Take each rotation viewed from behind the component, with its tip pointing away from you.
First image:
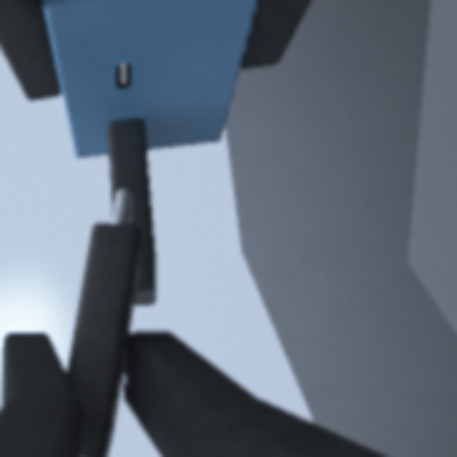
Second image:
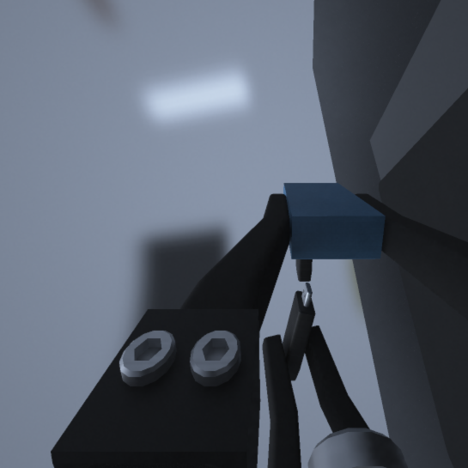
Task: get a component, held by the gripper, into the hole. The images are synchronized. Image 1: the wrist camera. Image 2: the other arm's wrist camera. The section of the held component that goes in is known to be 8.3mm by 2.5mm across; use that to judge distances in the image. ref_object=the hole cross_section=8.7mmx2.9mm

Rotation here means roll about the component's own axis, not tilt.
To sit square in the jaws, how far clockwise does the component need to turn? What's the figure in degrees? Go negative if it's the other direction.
15.1
